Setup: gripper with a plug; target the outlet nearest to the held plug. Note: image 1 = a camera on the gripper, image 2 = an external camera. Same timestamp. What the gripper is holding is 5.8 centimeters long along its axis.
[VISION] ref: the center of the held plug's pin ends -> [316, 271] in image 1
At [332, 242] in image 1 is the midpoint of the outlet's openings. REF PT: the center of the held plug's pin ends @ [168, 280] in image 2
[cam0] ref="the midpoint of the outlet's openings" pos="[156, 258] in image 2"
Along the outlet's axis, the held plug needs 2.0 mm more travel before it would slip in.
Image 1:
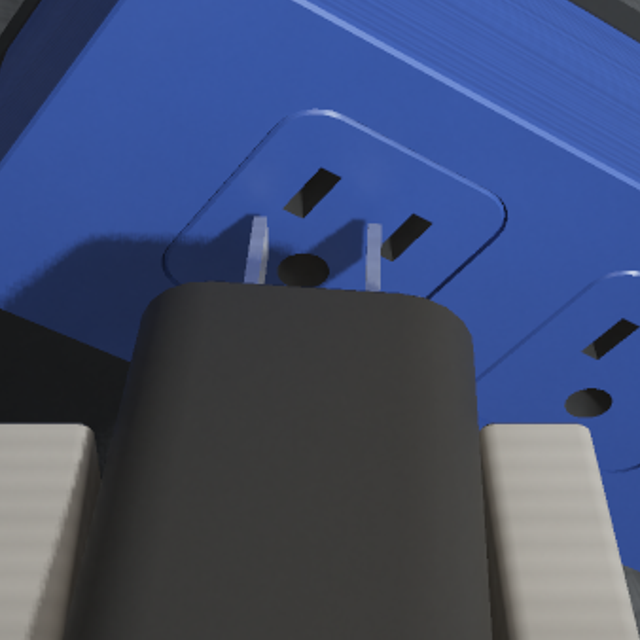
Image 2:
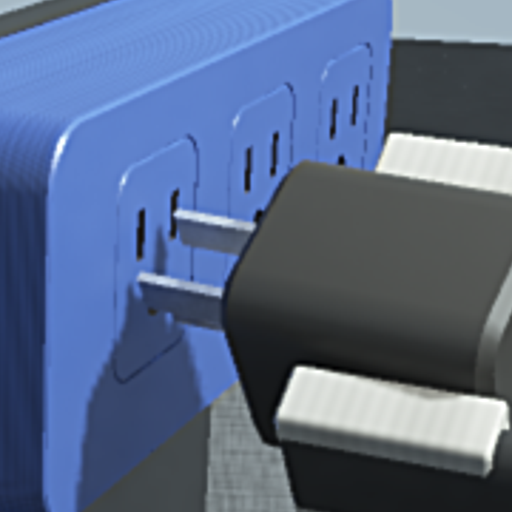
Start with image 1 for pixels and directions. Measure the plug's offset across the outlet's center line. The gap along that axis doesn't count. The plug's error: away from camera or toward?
Away from the camera.
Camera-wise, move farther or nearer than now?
Nearer
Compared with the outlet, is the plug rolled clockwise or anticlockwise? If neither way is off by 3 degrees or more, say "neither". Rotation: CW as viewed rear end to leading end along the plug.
Anticlockwise
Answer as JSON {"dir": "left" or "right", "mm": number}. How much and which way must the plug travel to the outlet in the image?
{"dir": "right", "mm": 1.9}
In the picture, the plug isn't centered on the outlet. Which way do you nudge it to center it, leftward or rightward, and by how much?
Rightward, 1.9 mm
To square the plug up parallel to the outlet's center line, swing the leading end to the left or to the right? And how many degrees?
Left, 4.7 degrees
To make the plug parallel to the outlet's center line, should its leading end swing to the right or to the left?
Left
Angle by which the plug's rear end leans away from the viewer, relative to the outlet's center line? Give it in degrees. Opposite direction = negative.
-3.1
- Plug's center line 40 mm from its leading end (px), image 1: [287, 614]
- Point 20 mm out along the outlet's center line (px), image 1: [338, 391]
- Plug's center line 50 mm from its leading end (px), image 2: [483, 345]
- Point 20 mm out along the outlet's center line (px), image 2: [282, 278]
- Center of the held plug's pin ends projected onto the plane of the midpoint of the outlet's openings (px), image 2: [155, 278]
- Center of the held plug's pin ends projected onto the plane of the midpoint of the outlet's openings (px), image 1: [316, 258]
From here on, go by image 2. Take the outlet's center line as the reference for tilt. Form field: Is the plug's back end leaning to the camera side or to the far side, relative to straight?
The back end leans 5.3° to the camera side.
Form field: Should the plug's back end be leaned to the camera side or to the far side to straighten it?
The back end should be leaned 5.3° to the far side.
